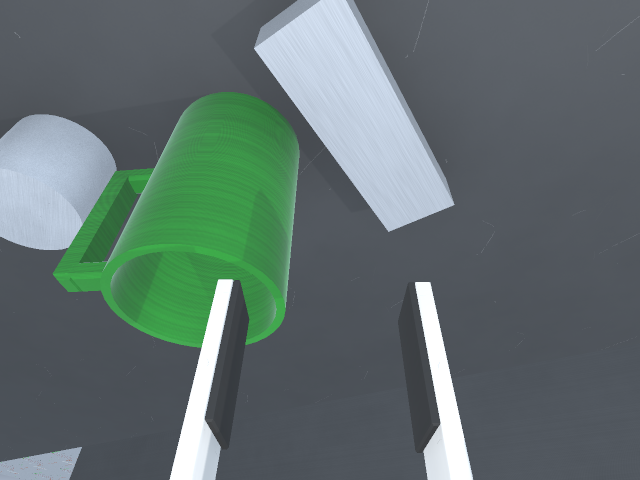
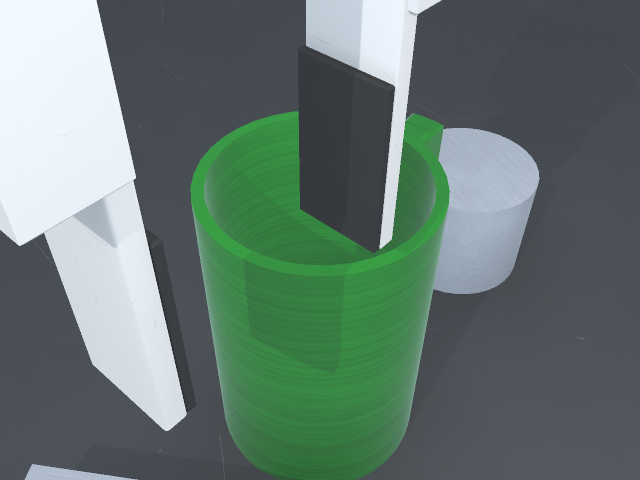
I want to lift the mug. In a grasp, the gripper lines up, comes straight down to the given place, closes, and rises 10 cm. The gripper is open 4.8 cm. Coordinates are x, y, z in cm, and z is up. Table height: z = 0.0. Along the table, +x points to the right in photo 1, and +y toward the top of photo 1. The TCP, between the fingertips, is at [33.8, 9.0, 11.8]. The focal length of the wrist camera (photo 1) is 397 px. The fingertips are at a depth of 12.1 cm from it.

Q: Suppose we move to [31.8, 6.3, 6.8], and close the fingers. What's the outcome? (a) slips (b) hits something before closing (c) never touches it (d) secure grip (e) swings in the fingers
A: d

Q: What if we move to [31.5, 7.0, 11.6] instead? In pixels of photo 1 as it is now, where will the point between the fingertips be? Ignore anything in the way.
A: [257, 328]

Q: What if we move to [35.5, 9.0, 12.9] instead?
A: [384, 332]

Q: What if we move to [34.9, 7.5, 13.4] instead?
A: [359, 371]
